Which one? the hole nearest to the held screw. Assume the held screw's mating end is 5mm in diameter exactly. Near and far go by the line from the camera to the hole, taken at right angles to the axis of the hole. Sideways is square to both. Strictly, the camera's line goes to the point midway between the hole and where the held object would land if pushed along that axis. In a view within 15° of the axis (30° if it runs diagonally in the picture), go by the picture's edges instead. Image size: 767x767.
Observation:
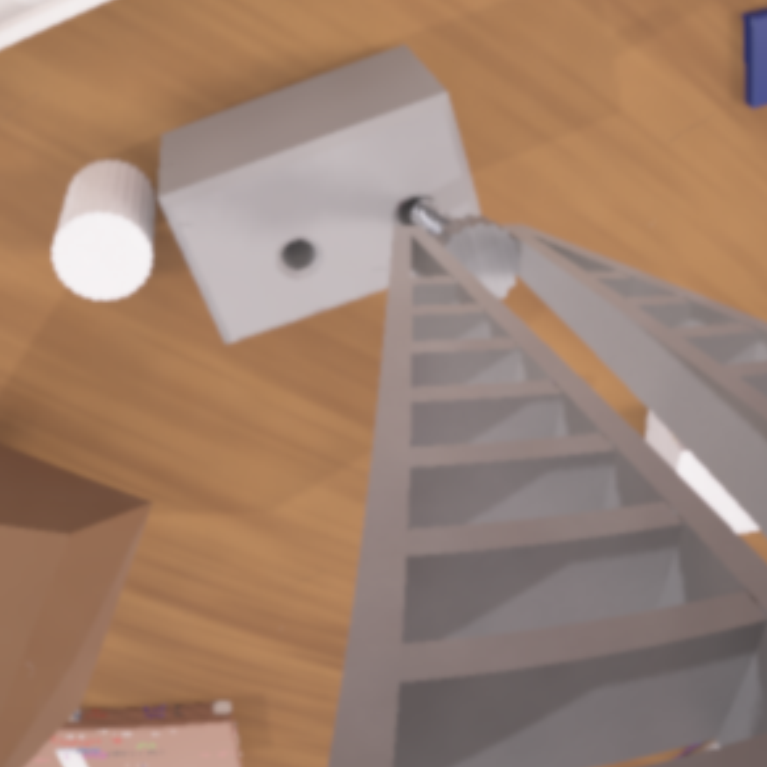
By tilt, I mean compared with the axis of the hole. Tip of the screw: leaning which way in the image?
Left

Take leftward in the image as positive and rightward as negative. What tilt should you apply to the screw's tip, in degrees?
-6°

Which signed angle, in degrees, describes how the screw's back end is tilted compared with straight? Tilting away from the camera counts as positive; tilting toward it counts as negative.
-11°

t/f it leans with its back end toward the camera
true

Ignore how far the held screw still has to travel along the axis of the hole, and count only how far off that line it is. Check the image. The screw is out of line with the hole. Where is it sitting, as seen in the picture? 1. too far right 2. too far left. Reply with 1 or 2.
1
